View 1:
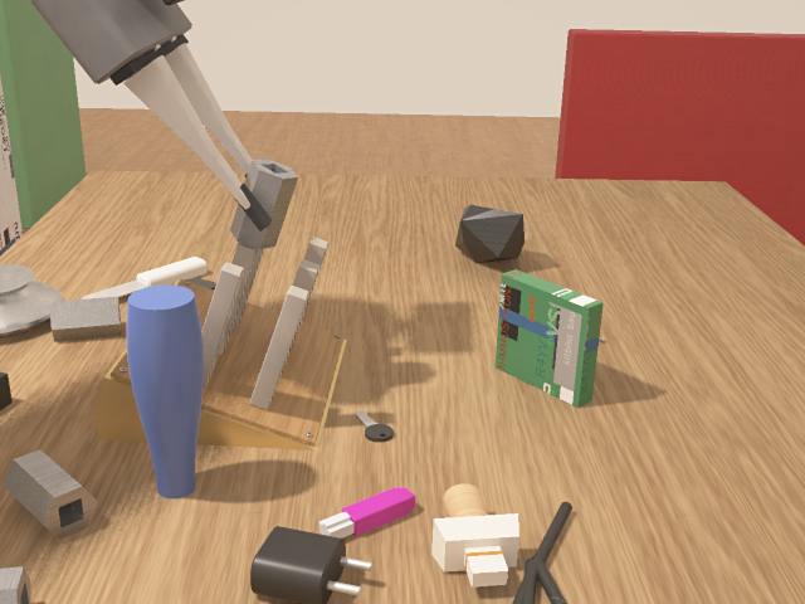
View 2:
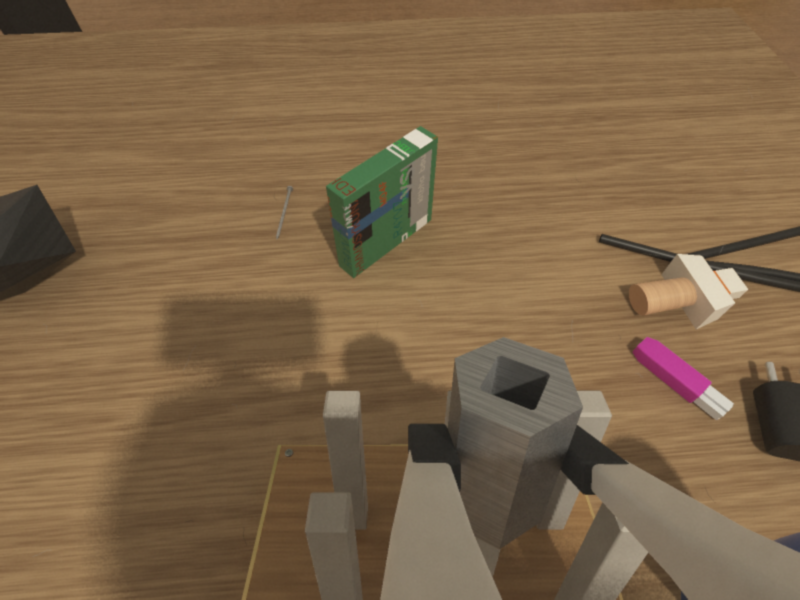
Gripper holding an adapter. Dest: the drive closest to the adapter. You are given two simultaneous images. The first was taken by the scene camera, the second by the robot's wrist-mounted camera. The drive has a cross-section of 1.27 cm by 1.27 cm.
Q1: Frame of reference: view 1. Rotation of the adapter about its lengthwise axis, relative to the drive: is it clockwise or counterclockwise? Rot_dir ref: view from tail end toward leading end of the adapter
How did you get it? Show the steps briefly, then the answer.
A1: Across its leading end, its midline runs from [237, 229] to [267, 248]
Matched to the drive, that would run from [233, 231] to [272, 245]
So it's rolled about 30° clockwise
Final answer: clockwise
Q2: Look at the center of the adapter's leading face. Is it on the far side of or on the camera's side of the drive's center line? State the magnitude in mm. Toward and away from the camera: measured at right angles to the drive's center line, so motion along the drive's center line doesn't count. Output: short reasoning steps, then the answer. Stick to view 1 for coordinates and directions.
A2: View 1: leading end at [252, 238], drive at [249, 242]
View 2: leading end at [490, 497], drive at [482, 509]
Let g be the gap along the axis, d the offset away from view 1's camera, and s the offset to the right in view 1
s ≈ 1.2 mm
In view 1 it looks 3.2 mm out along the axis: 0.93 g + 0.38 d = 3.2
In view 2 it looks 1.5 mm across the axis (right is positive): -0.91 d - 0.41 s = 1.5
Solving: g = 4.3 mm, d = -2.2 mm
Final answer: camera's side, 2.2 mm
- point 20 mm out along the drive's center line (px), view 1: [258, 215]
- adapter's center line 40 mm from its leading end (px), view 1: [270, 182]
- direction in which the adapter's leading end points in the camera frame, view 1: [-0.34, 0.86, 0.38]
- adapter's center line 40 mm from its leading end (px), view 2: [509, 408]
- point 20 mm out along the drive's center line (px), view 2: [490, 471]
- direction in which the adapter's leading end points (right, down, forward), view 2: [0.00, 0.79, 0.61]
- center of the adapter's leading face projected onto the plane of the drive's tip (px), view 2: [488, 504]
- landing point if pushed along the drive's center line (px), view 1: [250, 244]
